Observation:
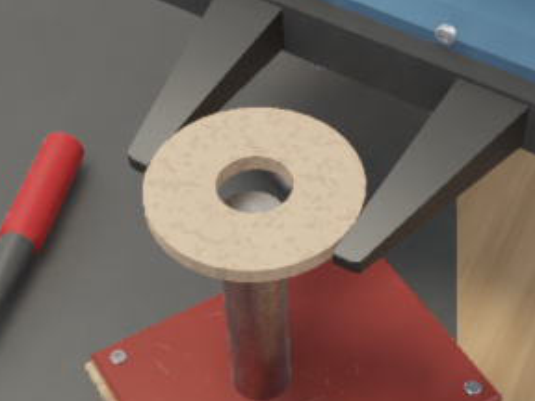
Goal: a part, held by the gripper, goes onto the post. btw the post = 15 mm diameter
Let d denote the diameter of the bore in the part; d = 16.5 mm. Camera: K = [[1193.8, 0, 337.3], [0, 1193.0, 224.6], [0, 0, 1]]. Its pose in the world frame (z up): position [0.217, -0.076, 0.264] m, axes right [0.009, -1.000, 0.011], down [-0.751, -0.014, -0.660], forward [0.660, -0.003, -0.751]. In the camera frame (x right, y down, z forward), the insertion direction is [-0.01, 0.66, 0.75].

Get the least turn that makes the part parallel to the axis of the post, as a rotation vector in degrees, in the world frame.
[0, 0, 0]
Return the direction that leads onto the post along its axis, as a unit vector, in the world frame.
[0.00, 0.00, -1.00]
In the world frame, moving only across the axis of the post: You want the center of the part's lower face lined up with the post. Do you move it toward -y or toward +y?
+y
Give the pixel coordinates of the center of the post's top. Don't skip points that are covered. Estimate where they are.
(250, 216)
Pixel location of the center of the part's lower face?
(255, 197)
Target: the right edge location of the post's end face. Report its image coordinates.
(285, 214)
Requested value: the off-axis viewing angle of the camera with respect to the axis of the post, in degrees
42 degrees
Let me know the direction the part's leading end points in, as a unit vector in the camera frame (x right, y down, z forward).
[0.00, 0.66, 0.75]
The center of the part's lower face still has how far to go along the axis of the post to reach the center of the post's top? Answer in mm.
6.4 mm
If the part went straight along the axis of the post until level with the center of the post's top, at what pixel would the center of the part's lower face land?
(256, 217)
